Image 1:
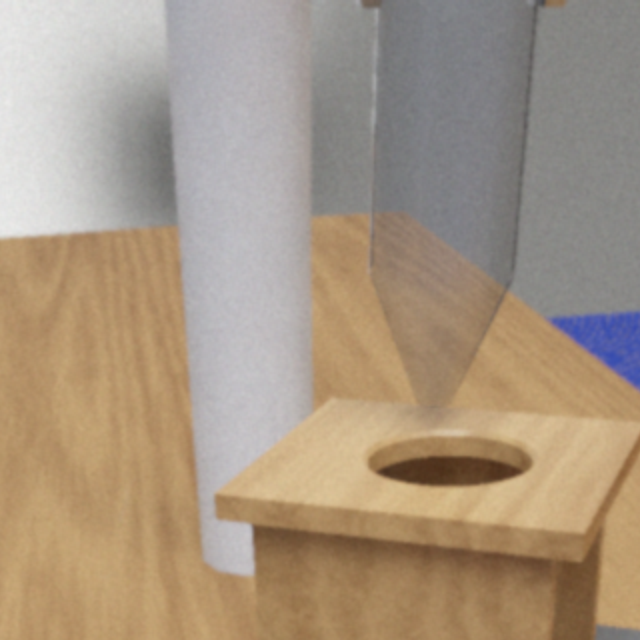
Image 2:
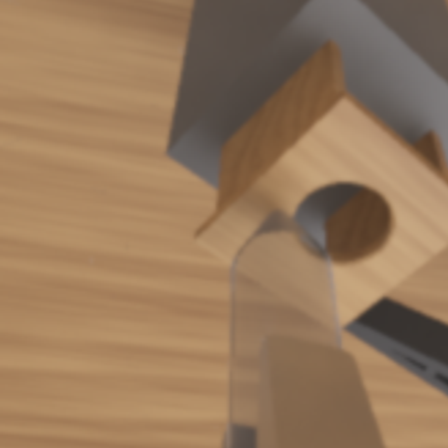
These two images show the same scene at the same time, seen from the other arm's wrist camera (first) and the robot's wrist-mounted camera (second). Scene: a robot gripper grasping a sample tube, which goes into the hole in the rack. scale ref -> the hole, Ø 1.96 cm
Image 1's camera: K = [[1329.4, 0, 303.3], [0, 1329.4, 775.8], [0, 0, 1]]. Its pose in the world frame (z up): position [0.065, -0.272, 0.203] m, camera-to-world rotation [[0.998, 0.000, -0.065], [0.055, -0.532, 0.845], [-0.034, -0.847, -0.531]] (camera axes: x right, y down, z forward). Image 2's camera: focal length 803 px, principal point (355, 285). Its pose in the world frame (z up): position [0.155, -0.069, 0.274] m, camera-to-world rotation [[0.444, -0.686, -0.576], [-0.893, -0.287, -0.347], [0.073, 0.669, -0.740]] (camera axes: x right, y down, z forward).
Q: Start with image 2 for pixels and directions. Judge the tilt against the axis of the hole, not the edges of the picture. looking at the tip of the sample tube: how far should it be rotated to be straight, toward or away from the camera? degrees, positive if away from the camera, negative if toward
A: -2°
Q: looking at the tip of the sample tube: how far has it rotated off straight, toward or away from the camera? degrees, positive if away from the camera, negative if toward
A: +2°
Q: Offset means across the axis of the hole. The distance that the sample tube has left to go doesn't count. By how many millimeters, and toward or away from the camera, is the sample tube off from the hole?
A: 4 mm toward the camera.
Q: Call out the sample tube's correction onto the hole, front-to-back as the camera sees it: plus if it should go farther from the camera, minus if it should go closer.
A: +4 mm
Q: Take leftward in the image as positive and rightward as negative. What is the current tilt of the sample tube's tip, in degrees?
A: 2°
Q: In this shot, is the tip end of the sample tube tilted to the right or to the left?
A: It's tilted to the left.
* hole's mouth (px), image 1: (449, 456)
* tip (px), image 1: (433, 402)
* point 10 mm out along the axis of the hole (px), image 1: (451, 372)
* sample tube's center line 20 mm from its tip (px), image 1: (443, 233)
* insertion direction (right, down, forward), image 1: [0.03, 0.85, 0.53]
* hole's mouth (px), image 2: (342, 225)
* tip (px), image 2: (278, 219)
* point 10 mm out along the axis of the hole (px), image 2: (346, 258)
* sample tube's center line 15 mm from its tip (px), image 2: (281, 270)
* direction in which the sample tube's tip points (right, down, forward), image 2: [-0.10, -0.65, 0.76]
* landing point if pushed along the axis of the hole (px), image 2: (278, 210)
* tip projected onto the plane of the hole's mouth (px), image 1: (433, 424)
